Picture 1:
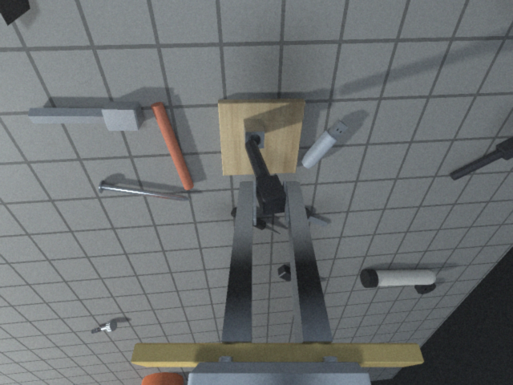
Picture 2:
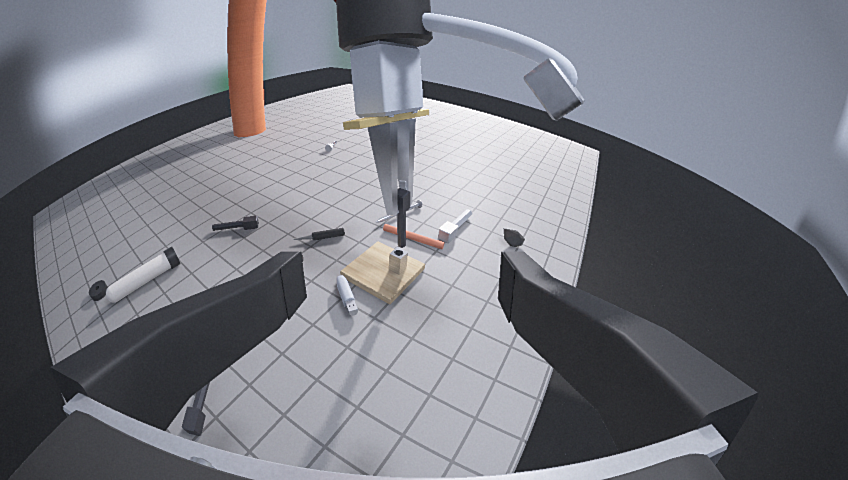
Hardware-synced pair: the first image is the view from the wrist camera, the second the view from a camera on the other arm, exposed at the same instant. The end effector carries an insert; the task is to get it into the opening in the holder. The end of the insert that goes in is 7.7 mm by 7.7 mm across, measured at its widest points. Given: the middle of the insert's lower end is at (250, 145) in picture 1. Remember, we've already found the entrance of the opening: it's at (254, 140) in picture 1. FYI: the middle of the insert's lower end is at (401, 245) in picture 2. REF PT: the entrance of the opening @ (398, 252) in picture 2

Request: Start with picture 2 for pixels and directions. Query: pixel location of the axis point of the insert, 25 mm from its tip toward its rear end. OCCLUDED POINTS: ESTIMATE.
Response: (401, 224)

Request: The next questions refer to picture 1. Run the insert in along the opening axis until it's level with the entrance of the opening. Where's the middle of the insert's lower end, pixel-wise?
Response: (249, 139)

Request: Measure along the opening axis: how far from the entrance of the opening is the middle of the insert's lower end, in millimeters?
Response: 7.7 mm

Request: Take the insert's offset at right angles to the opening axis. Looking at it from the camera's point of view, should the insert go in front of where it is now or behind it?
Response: behind

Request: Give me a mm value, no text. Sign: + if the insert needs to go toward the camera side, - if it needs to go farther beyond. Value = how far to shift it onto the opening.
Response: -1.3

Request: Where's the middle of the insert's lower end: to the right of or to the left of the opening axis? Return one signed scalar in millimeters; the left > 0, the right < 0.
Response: +3.3

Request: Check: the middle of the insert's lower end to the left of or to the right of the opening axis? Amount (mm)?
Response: 3.3 mm left

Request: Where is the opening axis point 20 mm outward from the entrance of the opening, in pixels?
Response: (257, 155)

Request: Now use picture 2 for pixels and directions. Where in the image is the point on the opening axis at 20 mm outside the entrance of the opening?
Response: (400, 236)

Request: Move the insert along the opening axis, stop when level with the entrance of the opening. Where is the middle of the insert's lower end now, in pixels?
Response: (401, 251)

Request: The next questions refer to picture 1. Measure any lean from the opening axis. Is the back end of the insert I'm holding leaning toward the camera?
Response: No.

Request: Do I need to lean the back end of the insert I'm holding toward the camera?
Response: Yes.

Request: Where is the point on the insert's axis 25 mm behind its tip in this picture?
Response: (259, 166)

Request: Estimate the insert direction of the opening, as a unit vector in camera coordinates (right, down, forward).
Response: [-0.10, -0.63, 0.77]

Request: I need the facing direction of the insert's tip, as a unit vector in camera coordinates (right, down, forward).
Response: [-0.21, -0.63, 0.75]
